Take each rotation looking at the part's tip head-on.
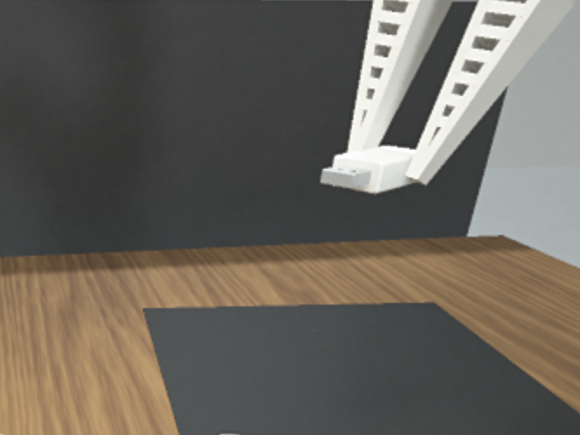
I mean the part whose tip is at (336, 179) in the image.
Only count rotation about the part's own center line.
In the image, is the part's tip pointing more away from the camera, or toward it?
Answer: Toward

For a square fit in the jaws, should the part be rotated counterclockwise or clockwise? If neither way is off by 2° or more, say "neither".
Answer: Clockwise
